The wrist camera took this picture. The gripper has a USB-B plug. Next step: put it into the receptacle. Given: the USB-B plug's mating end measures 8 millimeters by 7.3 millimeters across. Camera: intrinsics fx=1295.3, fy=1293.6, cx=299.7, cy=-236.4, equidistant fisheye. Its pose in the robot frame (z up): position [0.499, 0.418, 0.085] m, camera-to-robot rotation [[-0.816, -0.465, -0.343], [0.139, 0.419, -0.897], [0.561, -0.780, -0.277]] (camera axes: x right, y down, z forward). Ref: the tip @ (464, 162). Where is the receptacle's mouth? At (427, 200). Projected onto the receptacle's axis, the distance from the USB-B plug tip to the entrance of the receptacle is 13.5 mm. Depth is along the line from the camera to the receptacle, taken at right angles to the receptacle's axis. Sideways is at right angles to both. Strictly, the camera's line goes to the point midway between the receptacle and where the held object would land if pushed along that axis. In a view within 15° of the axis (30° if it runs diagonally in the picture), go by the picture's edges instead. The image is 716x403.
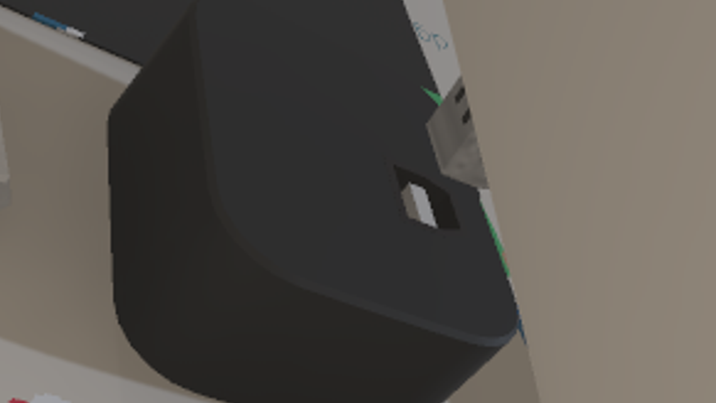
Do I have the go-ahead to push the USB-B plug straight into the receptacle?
Not yet. Swing the USB-B plug's top 6° right, pivoting on its tip. Turn it 6° counterclockwise, as seen from its top. Move the USB-B plug 15.0 mm to the far side. Then guide it straight in.

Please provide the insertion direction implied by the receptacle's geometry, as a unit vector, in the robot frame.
[0.00, 0.00, -1.00]

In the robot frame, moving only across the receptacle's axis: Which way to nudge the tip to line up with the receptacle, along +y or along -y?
-y

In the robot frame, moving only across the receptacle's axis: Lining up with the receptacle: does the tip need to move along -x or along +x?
-x

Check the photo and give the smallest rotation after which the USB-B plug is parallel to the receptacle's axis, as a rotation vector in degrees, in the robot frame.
[-5, -4, 0]

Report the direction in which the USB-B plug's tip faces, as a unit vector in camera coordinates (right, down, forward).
[-0.49, 0.84, 0.23]

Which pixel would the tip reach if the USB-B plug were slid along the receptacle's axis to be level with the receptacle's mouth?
(380, 252)
